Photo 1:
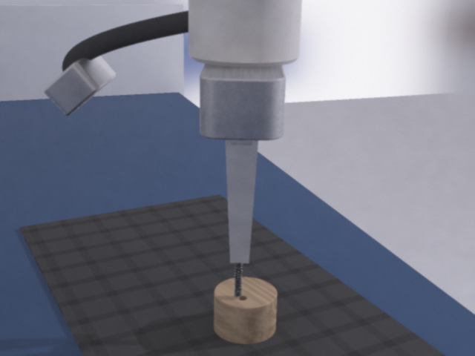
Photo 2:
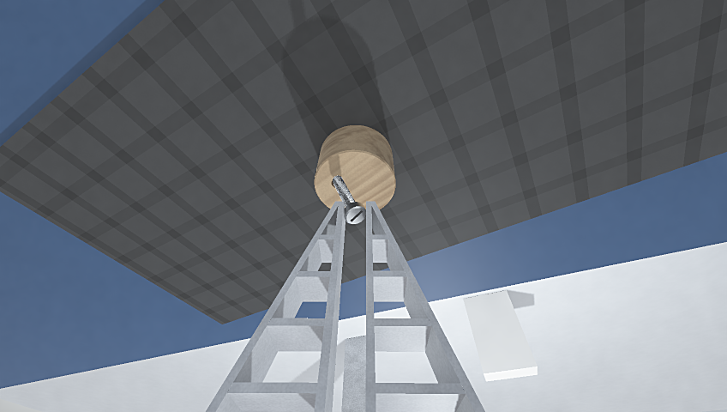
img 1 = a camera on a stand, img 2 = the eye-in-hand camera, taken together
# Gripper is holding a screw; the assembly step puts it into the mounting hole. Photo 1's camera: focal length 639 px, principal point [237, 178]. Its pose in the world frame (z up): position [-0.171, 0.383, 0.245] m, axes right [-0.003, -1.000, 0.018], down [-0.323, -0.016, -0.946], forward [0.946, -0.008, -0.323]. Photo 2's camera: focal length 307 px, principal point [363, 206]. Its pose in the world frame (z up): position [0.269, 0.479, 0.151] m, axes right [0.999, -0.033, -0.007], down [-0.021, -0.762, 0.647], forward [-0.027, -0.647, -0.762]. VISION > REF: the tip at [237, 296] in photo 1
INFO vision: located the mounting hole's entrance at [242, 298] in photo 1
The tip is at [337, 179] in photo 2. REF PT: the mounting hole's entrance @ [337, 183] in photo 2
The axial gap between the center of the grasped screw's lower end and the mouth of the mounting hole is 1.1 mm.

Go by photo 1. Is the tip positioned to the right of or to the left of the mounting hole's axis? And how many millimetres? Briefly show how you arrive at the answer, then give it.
Tip at [237, 296], mounting hole at [242, 298]
Gap along the axis ≈ 1.1 mm
Pushed straight in, it lands at [237, 297]
Its miss has a component of 4.8 px left
Scale that way ≈ 1.34 px/mm
Offset = 4.8 / 1.34 = 3.6 mm
Answer: left, 3.6 mm

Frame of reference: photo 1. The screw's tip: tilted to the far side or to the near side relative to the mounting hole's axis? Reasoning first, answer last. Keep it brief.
Tip at [237, 296]
20 mm back along its center line: [238, 269]
If it were straight, that would be at [238, 272]
The difference has a component of 4.4 px to the far side
At about 0.62 px/mm, that's 4.4 / 0.62 = 7.1 mm
Its back end leans asin(7.1 / 20) = 21° that way, so its tip points to the near side
Answer: near side
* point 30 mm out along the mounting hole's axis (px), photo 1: [243, 261]
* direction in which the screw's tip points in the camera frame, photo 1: [-0.02, 1.00, -0.03]
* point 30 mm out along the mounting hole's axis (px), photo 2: [333, 218]
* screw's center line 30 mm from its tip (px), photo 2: [354, 211]
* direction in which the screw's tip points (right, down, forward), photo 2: [-0.35, -0.60, 0.72]
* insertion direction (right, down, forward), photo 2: [0.01, -0.65, 0.76]
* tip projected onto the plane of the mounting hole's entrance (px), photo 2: [337, 178]
